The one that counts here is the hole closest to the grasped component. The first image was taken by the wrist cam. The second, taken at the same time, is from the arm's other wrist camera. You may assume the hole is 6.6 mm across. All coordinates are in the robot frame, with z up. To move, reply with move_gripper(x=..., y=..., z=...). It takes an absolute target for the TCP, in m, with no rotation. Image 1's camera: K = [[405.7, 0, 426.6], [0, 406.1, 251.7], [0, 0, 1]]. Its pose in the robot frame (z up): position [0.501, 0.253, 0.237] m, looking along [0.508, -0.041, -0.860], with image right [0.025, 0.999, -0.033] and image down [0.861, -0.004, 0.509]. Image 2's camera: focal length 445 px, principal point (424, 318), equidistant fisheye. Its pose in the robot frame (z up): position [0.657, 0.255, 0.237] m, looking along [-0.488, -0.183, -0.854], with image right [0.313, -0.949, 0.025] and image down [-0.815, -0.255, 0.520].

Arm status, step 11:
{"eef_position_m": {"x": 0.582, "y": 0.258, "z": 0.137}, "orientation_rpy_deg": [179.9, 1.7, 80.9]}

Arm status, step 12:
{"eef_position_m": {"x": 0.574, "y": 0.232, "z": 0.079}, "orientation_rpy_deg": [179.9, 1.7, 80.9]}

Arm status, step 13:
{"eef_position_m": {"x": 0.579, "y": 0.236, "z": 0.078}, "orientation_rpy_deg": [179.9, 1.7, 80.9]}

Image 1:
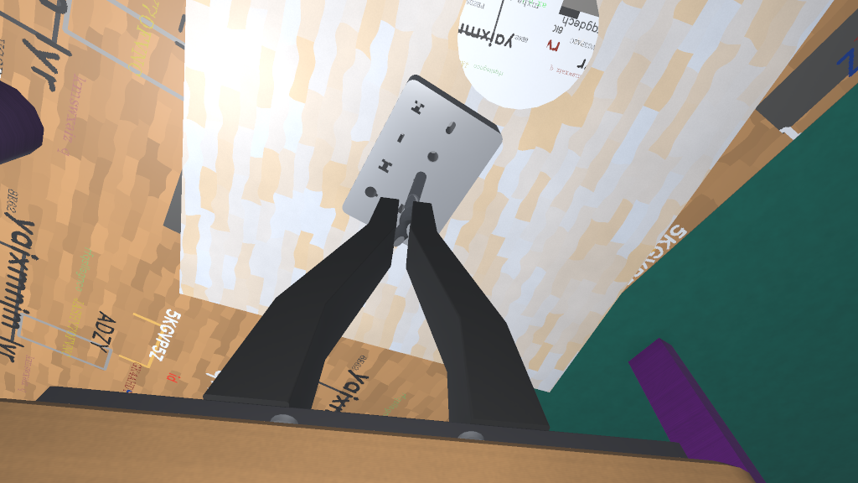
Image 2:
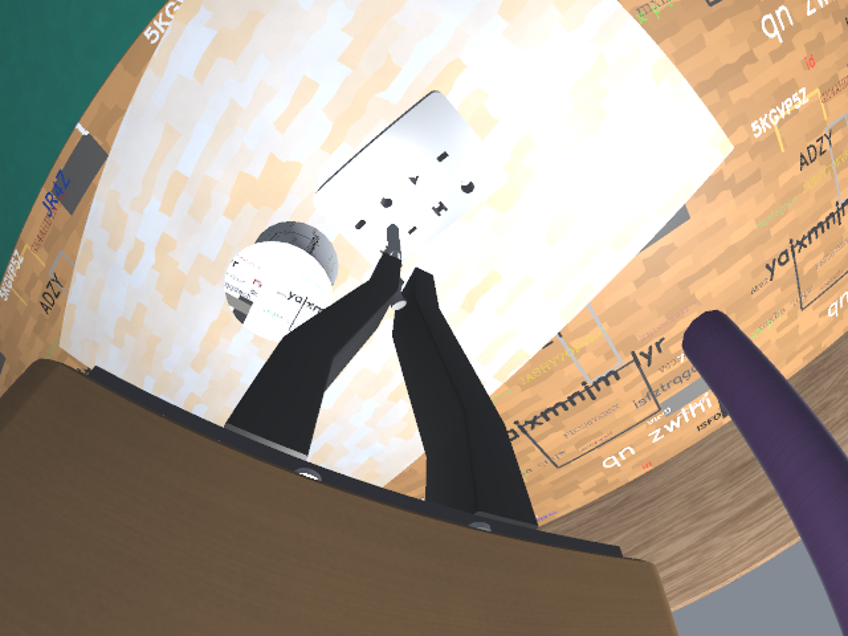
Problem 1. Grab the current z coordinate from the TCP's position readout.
0.078 m
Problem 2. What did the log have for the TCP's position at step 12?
{"x": 0.574, "y": 0.232, "z": 0.079}
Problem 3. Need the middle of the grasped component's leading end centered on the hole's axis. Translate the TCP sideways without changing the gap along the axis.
move_gripper(x=0.580, y=0.242, z=0.078)
